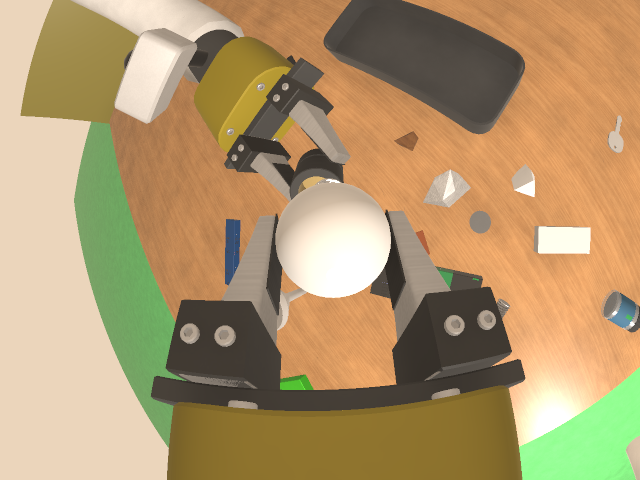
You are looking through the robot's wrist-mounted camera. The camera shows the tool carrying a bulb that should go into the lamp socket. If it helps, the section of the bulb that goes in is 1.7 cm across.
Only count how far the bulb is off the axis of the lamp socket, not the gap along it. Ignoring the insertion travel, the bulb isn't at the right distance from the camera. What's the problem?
It's too close to the camera.

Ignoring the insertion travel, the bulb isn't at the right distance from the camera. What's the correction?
Move it farther from the camera.

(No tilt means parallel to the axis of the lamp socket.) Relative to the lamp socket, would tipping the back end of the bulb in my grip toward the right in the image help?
No

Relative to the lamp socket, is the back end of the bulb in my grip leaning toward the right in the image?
Yes

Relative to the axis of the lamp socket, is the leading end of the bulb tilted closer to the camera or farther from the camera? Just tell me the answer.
Farther
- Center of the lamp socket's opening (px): (316, 193)
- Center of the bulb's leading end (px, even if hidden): (329, 195)
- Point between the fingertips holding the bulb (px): (332, 228)
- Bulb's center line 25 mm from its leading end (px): (331, 221)
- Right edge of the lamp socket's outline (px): (335, 195)
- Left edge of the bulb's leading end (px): (311, 194)
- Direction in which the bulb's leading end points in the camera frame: [0.00, -0.51, 0.86]
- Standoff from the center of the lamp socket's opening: 13.0 mm
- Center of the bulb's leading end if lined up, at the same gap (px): (315, 206)
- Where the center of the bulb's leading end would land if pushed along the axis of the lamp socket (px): (329, 182)
